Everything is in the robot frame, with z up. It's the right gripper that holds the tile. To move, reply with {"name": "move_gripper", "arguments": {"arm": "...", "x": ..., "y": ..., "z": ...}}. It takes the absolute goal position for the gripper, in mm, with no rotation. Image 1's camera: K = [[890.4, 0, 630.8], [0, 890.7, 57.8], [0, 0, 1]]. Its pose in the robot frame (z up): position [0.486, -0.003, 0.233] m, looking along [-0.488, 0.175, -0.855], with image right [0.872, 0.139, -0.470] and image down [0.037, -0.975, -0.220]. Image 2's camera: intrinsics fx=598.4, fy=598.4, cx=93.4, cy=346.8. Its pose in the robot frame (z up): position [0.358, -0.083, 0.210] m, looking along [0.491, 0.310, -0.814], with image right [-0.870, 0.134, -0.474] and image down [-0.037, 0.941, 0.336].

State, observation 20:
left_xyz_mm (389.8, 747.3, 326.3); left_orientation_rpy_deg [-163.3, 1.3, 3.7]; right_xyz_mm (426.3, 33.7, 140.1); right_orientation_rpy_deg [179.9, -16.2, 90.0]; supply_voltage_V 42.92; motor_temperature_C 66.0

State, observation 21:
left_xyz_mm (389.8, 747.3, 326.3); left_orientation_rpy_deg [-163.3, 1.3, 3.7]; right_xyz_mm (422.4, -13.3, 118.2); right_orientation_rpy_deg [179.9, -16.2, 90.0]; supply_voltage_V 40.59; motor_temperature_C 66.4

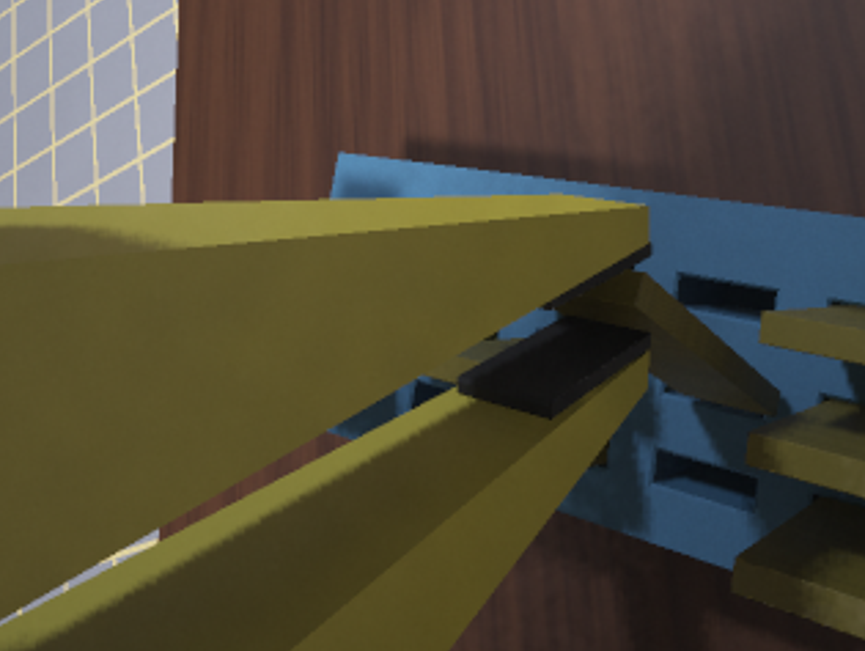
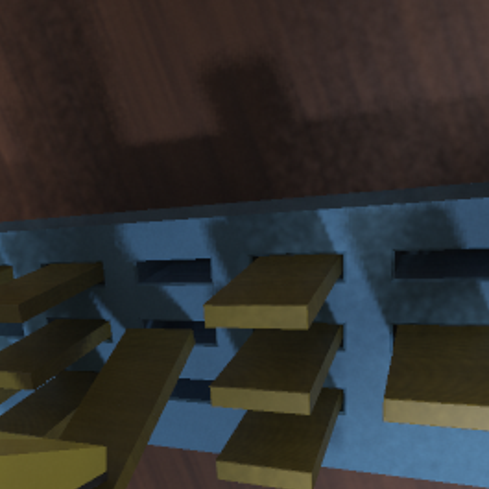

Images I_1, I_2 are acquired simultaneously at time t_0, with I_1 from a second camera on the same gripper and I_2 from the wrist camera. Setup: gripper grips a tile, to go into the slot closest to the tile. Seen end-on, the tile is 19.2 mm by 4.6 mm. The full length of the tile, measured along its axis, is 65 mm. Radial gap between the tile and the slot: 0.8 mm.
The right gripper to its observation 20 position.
{"name": "move_gripper", "arguments": {"arm": "right", "x": 426.3, "y": 33.7, "z": 140.1}}
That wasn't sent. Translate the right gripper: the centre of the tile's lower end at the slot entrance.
{"name": "move_gripper", "arguments": {"arm": "right", "x": 418.0, "y": -13.5, "z": 116.3}}
